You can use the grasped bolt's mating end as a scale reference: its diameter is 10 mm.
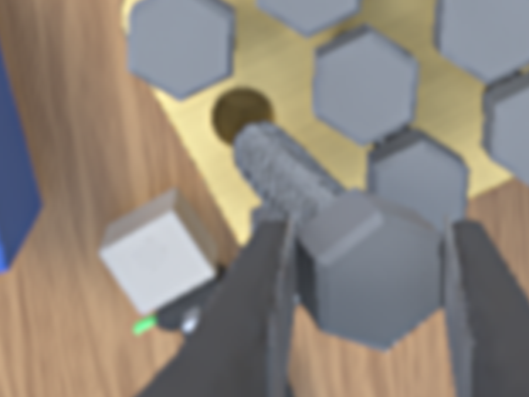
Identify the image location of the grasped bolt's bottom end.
[262, 151]

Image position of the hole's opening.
[242, 118]

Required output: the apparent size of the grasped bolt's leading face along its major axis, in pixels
62

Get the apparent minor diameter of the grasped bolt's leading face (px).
57

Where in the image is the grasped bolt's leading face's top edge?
[261, 122]

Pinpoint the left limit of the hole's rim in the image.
[209, 118]

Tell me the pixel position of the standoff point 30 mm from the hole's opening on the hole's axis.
[241, 169]

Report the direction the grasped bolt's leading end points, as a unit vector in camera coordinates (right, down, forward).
[-0.35, -0.31, 0.88]

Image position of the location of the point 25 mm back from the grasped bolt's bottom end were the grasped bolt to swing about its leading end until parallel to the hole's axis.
[263, 204]

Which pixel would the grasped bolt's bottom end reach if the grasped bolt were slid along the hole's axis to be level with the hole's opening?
[261, 119]

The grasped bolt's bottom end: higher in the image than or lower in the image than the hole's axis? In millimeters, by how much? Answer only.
0.3 mm lower

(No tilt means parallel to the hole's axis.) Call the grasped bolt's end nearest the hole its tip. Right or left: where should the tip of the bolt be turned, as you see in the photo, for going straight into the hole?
right

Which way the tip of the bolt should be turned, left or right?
It should be turned to the right.

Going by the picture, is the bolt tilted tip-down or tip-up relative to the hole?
tip-up
